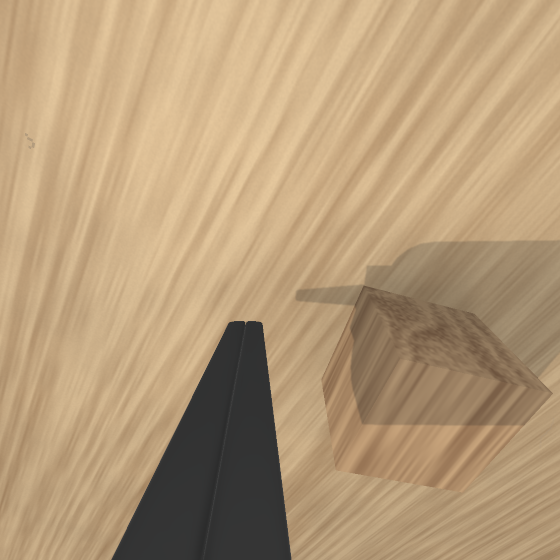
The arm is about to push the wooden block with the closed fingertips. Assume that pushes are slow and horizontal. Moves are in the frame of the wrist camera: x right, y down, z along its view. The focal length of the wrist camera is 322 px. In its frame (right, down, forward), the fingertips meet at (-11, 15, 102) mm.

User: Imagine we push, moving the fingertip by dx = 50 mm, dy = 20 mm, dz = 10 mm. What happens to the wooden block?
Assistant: It slides along with almost no turn.

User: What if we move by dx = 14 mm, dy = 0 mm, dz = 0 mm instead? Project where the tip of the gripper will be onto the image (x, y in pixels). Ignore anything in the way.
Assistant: (291, 326)

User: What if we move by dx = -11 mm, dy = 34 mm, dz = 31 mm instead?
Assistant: (228, 398)

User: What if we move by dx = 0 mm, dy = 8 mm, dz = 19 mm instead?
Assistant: (251, 339)
